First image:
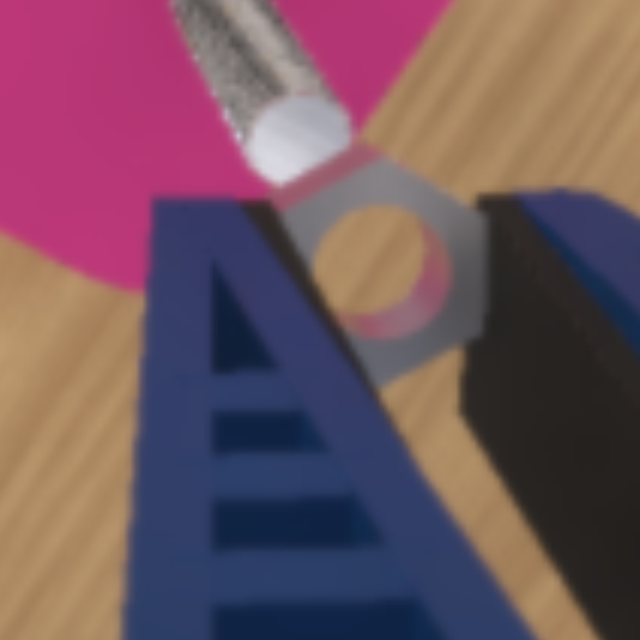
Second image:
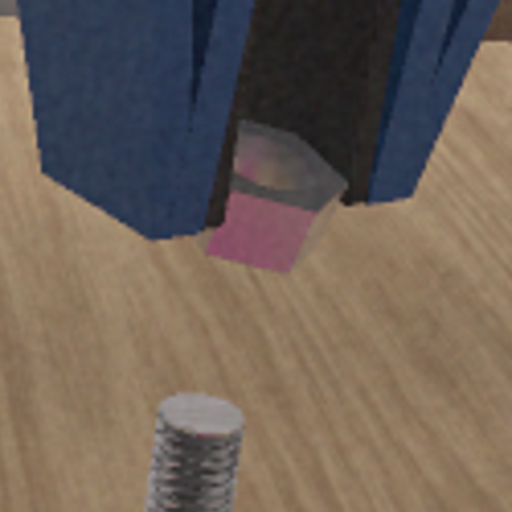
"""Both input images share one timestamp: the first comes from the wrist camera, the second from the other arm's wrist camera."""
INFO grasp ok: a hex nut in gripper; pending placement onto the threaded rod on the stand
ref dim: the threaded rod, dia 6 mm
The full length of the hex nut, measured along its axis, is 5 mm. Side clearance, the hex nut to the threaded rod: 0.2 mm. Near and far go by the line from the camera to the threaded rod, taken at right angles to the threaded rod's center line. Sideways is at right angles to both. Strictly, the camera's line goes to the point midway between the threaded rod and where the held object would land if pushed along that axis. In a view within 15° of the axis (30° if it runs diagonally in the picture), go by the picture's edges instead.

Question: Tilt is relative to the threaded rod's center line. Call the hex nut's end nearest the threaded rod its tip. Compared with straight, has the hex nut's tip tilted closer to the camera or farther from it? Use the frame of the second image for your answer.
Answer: Farther from the camera.
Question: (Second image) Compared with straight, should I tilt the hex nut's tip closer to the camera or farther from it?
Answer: Closer to the camera.
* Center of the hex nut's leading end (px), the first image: (359, 250)
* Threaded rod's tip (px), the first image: (300, 141)
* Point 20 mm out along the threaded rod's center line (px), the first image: (408, 322)
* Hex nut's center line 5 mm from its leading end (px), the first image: (381, 272)
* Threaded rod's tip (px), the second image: (201, 411)
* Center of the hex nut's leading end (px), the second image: (237, 226)
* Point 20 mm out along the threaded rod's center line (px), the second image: (240, 130)
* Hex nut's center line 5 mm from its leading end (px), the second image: (265, 163)
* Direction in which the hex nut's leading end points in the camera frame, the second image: [-0.24, 0.81, 0.53]
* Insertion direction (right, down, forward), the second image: [-0.05, 0.93, 0.36]
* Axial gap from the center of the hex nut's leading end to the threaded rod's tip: 13.5 mm
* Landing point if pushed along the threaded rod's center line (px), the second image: (211, 412)
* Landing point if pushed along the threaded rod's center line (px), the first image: (291, 135)
